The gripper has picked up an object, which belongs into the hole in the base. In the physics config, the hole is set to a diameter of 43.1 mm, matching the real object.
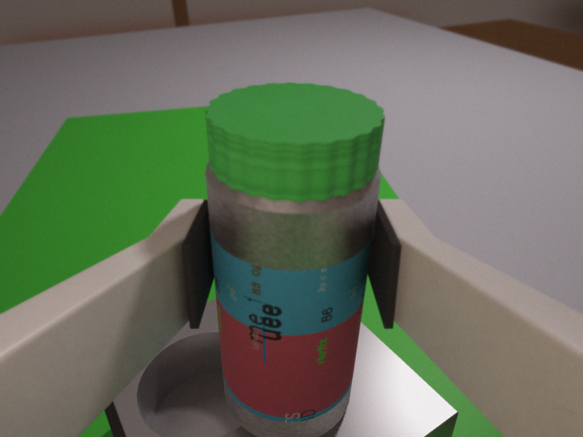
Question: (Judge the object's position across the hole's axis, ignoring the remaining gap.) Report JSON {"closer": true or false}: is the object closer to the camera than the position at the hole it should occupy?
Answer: {"closer": true}
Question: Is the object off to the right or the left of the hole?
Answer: It's off to the right.
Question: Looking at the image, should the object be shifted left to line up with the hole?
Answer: Yes
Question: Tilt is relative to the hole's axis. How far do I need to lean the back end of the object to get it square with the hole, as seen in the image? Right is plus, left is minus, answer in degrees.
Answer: -3°
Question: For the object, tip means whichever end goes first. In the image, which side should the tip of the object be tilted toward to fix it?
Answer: Right
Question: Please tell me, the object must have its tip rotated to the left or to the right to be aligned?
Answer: To the right.
